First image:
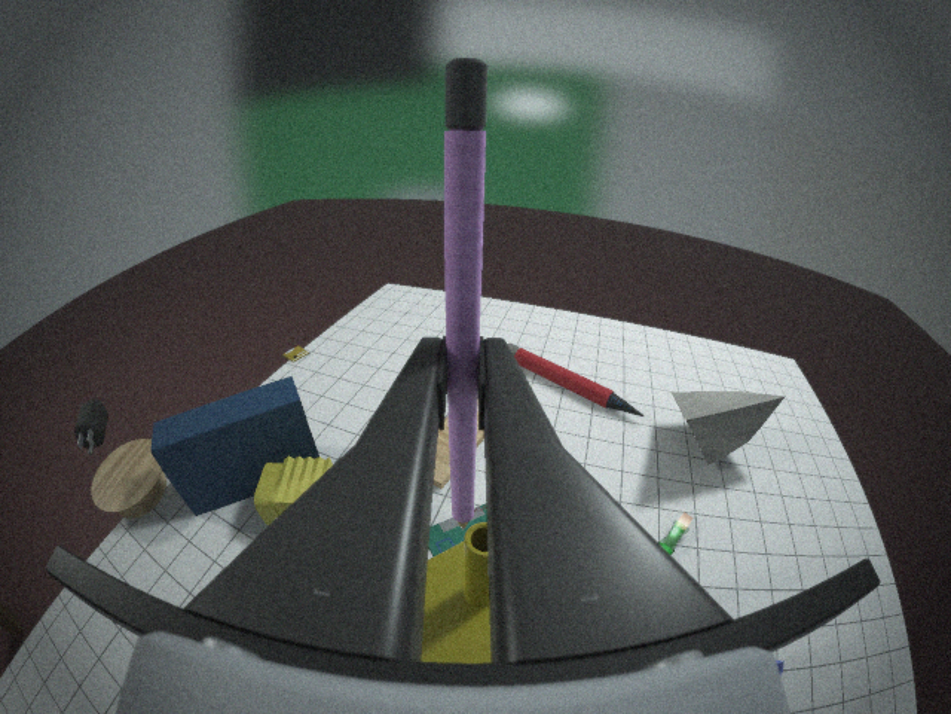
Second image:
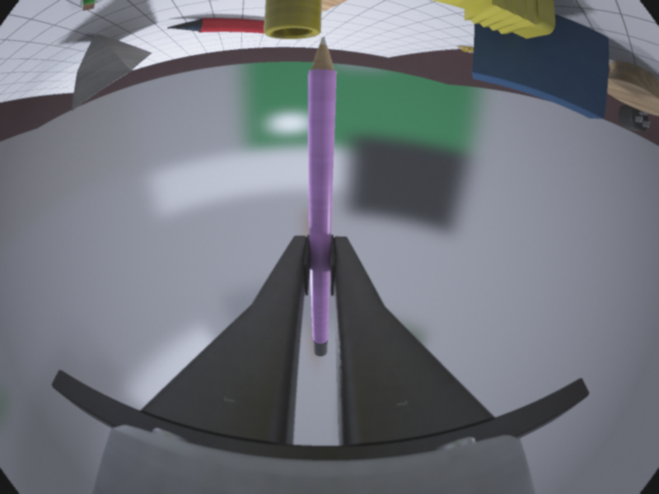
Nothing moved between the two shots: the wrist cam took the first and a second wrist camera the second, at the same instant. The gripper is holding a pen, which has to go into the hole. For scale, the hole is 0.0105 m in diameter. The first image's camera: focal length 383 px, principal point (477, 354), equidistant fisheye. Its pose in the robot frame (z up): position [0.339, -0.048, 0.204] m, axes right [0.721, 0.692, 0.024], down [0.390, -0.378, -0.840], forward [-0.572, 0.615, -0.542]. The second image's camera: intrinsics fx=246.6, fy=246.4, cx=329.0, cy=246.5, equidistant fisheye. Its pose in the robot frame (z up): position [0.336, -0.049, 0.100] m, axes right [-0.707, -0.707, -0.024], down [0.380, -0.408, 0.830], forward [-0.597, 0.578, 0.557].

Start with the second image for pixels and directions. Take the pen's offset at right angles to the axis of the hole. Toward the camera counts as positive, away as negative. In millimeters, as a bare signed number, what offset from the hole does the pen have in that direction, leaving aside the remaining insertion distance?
-3.4
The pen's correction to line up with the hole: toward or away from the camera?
Toward
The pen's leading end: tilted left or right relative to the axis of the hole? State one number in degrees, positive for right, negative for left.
0
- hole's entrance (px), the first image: (485, 538)
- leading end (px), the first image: (463, 529)
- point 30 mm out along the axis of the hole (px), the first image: (488, 490)
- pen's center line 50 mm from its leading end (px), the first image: (462, 433)
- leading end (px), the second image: (323, 36)
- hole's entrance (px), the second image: (292, 33)
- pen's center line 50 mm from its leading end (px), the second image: (320, 197)
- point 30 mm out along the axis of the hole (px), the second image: (292, 137)
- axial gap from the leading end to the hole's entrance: 0.1 mm
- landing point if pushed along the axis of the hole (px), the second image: (323, 36)
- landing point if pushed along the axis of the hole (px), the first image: (463, 529)
